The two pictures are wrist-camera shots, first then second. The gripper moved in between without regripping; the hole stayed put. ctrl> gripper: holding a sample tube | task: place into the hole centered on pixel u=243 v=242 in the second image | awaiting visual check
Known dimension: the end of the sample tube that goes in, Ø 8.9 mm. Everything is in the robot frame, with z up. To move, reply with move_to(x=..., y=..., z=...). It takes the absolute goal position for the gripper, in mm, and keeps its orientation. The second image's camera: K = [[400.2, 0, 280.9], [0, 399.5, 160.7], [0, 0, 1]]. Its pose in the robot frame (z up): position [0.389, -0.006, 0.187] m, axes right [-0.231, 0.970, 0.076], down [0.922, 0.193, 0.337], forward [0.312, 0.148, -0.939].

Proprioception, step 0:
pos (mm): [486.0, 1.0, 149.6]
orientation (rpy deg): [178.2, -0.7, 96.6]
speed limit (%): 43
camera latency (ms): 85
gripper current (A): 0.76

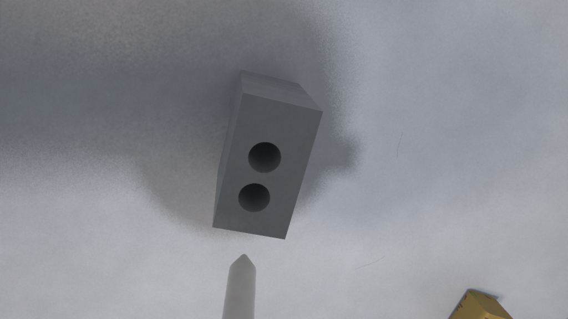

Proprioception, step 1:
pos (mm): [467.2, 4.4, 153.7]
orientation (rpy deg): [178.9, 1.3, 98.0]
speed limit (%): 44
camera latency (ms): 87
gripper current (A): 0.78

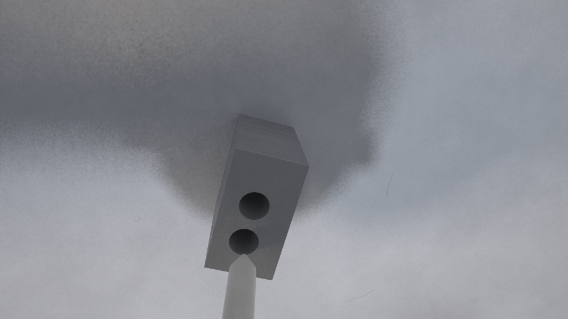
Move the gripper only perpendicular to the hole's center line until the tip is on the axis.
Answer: move_to(x=467.0, y=4.2, z=153.7)

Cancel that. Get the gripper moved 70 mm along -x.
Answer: move_to(x=397.2, y=4.4, z=153.7)
